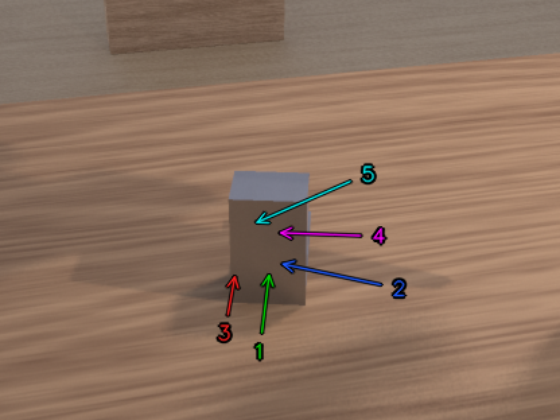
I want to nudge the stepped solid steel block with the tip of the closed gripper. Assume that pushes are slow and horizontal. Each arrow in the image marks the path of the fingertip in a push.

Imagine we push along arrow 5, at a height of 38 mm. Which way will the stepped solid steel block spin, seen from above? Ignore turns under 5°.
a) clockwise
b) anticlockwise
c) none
a
